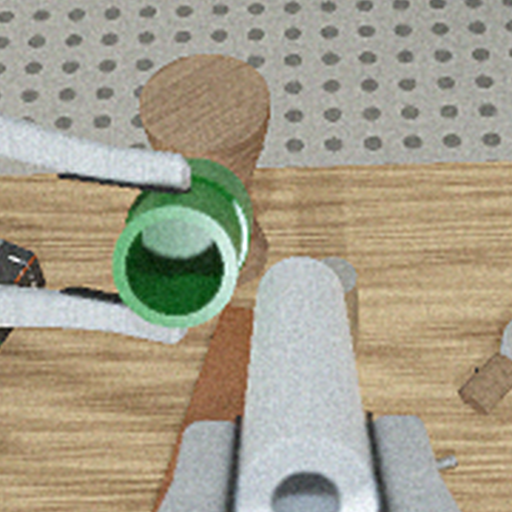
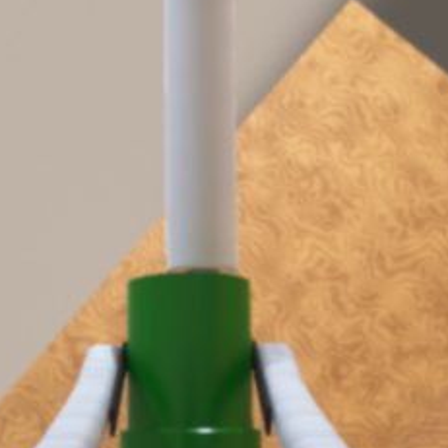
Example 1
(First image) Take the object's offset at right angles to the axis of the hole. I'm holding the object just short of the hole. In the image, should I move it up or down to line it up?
up

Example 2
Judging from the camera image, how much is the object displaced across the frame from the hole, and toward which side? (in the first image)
24.6 mm toward the right

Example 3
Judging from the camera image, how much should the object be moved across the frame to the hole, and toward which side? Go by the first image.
24.6 mm toward the left

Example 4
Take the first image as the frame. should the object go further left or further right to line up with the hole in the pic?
further left
